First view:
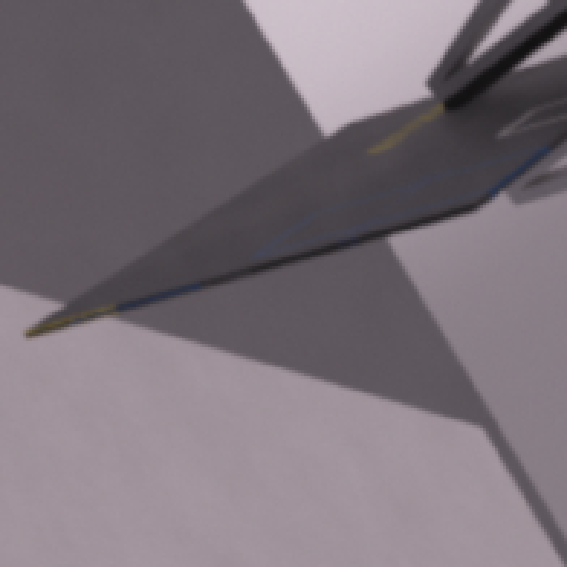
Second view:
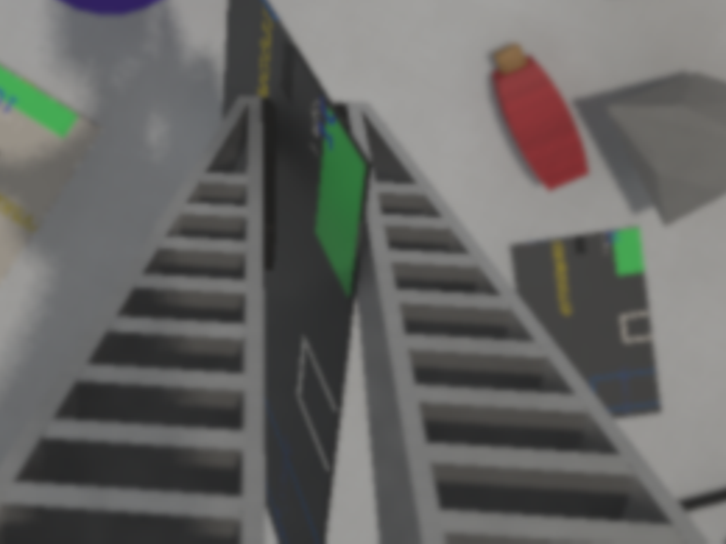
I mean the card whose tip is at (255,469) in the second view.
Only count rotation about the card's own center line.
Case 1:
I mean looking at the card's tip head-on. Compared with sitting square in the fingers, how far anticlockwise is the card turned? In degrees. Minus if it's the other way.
-18
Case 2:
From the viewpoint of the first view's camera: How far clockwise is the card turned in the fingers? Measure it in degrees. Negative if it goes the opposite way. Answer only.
18
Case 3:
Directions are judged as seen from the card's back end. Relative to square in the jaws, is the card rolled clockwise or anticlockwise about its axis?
anticlockwise
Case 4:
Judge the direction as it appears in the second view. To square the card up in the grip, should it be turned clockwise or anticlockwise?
clockwise
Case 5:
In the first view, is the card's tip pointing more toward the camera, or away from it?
toward
